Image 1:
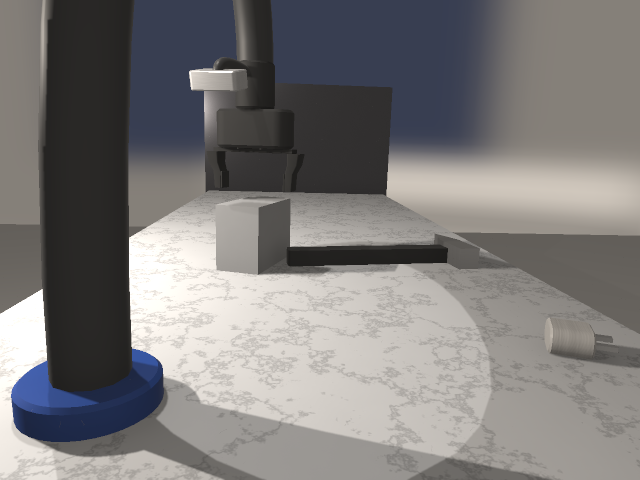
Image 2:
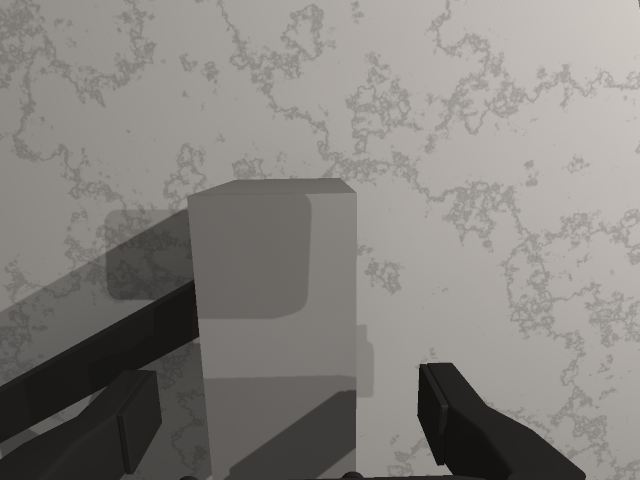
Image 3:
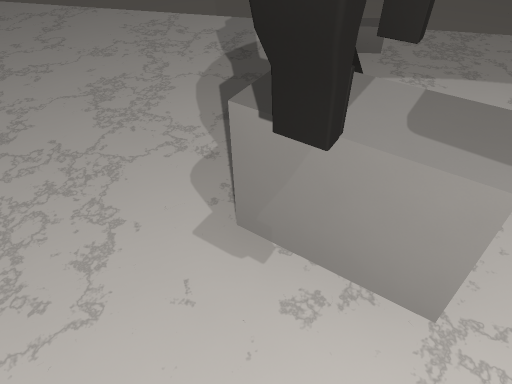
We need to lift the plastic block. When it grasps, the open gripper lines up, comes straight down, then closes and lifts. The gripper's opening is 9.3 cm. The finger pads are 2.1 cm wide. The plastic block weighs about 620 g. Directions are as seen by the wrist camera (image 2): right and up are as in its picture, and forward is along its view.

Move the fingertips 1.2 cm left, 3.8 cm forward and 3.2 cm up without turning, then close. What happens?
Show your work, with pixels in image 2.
Open fingertips: [167, 292] and [371, 287]
Their height above the table: 6.2 cm
Way in: clear.
The fingers overlap it by 2.8 cm from their tips.
Width at the pads: 6.1 cm
Once gripped, the pads press on it head-on.
Weight: about 620 g
Center of mass: [286, 308], 1.6 cm horizontally from the middle of where it's gripped
The pads can hold that.
Answer: It's held firmly, and lifts cleanly.

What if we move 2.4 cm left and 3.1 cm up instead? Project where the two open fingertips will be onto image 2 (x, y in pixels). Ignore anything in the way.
[92, 309] and [351, 303]

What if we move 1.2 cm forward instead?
[172, 384] and [410, 378]

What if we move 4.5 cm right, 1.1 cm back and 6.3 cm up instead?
[281, 218] and [560, 213]
